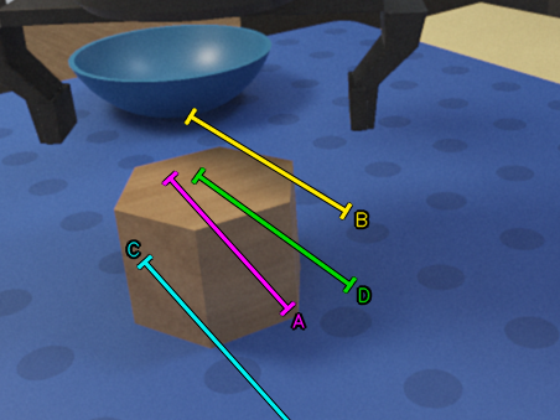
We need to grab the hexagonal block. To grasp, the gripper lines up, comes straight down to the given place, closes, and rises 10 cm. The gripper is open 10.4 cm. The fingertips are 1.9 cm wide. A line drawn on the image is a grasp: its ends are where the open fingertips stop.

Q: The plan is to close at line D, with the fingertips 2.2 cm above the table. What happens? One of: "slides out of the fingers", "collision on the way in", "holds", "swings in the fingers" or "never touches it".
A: holds
